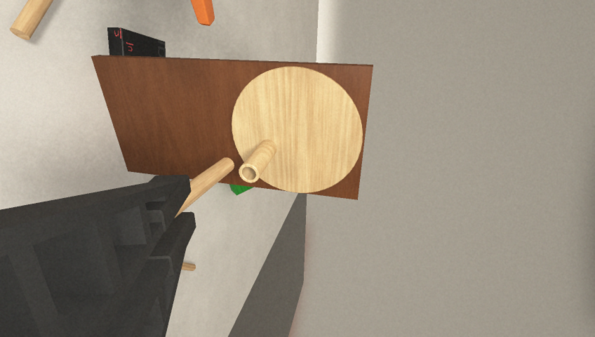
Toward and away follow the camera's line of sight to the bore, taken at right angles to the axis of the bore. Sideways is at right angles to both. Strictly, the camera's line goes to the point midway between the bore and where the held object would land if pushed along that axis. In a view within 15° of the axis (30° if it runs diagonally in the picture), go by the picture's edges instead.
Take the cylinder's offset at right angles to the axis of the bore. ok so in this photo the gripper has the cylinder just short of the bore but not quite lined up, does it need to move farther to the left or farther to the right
farther to the right
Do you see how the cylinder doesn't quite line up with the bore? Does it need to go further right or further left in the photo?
It needs to go further right.
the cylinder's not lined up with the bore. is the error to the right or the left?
to the left
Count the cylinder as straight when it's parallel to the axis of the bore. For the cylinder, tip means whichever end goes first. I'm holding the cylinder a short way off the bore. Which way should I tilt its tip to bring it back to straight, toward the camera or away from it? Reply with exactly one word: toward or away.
toward
